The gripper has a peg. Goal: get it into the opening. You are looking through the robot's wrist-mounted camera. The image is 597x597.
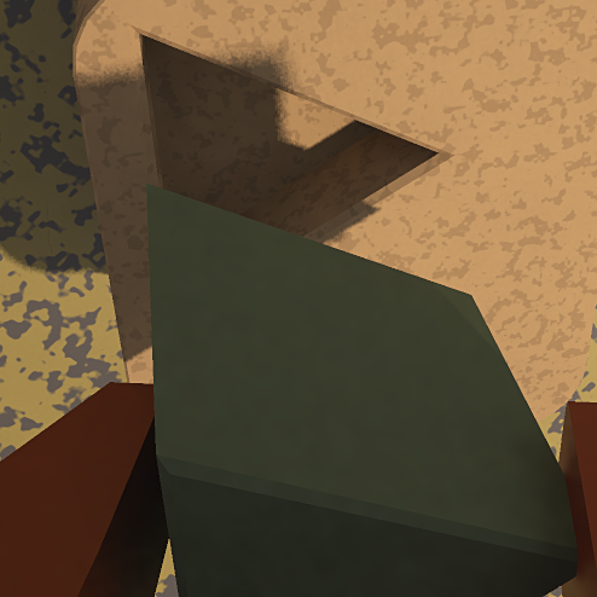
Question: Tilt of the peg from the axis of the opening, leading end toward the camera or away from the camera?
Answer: Away

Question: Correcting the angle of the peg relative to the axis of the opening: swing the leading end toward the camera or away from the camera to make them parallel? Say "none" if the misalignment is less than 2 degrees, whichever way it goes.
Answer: Toward

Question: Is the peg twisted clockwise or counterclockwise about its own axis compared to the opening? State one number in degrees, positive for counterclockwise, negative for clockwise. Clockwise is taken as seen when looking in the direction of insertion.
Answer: 0

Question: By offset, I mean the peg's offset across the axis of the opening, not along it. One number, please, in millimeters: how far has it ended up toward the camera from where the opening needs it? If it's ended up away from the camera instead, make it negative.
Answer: -9 mm

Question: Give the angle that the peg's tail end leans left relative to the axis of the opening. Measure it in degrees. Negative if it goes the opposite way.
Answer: -1

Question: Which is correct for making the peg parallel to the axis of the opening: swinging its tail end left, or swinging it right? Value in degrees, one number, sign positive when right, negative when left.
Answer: -1

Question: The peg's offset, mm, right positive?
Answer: -2 mm

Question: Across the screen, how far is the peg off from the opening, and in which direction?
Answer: 2 mm to the left

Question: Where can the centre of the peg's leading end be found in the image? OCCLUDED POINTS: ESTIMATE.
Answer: [273, 321]

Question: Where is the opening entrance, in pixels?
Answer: [257, 178]

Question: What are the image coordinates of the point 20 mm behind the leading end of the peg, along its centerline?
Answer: [297, 438]

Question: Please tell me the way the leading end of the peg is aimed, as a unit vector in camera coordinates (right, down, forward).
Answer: [-0.24, -0.45, 0.86]

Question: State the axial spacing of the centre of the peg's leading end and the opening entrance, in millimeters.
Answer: 18
